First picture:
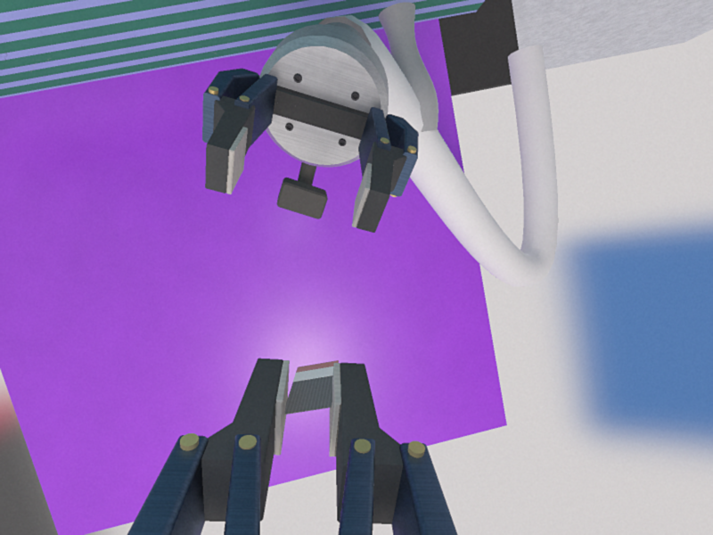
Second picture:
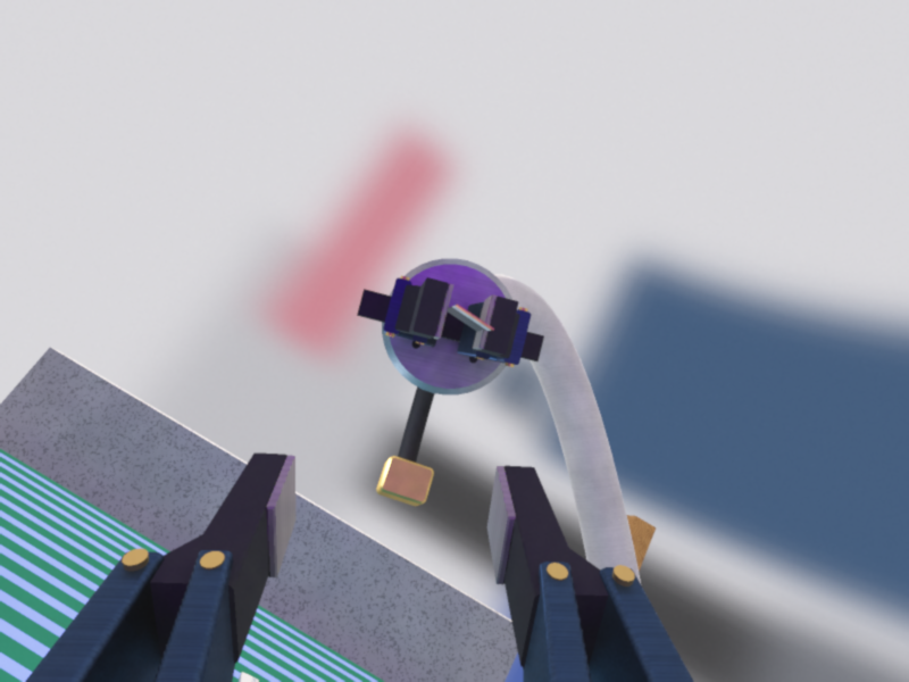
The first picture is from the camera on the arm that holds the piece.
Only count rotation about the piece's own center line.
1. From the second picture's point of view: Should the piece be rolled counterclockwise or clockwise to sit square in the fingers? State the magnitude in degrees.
18° counterclockwise

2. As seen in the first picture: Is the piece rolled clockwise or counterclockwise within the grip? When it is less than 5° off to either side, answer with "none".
counterclockwise
